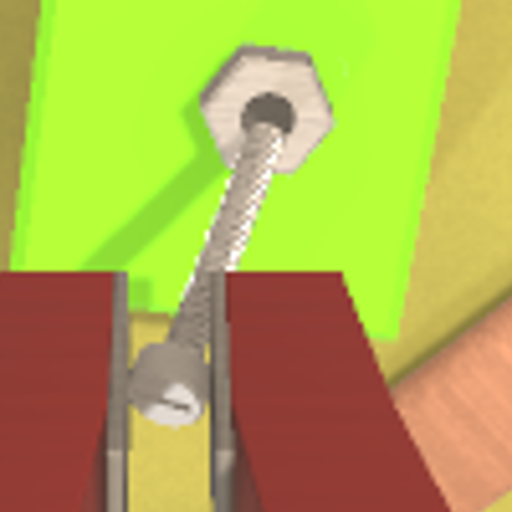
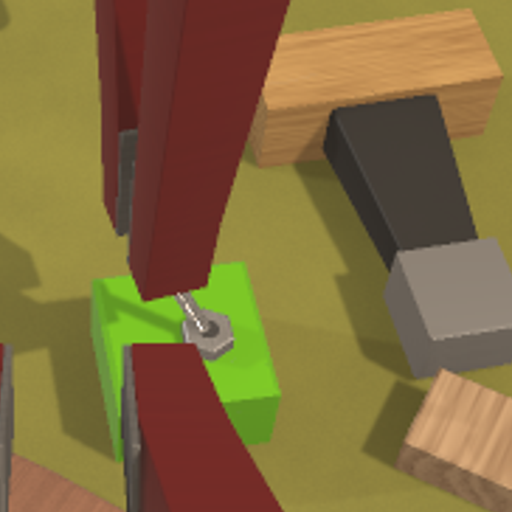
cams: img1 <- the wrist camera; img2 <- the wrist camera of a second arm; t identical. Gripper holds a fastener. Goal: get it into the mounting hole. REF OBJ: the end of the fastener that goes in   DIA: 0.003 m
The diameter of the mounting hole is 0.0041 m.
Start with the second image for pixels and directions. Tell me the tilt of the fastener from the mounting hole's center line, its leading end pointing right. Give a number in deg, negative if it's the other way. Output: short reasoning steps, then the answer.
Leading end at [202, 327]
10 mm back along its center line: [180, 292]
If it were straight, that would be at [207, 296]
The difference has a component of 27.0 px left
At about 5.59 px/mm, that's 27.0 / 5.59 = 4.8 mm
Its rear end leans asin(4.8 / 10) = 29° that way, so its leading end points right
Final answer: 29
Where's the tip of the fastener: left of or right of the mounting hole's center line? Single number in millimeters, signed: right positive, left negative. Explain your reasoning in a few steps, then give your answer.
Leading end at [202, 327], mounting hole at [208, 329]
Gap along the axis ≈ 0.8 mm
Pushed straight in, it lands at [202, 330]
Its miss has a component of 5.7 px left
Scale that way ≈ 5.43 px/mm
Offset = 5.7 / 5.43 = 1.0 mm
Final answer: -1.0
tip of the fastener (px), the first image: [267, 136]
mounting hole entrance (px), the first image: [268, 119]
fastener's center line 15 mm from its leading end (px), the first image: [210, 281]
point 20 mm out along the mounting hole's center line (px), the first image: [278, 222]
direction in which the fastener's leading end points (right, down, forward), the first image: [0.29, -0.72, 0.63]
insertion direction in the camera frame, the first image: [0.00, -0.42, 0.91]
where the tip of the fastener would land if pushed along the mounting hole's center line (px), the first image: [267, 133]
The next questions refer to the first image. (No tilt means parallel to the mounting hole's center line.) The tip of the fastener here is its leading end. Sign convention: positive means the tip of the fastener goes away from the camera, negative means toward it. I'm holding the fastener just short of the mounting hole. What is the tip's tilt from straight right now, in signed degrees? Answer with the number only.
-23
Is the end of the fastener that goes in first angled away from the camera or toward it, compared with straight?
toward
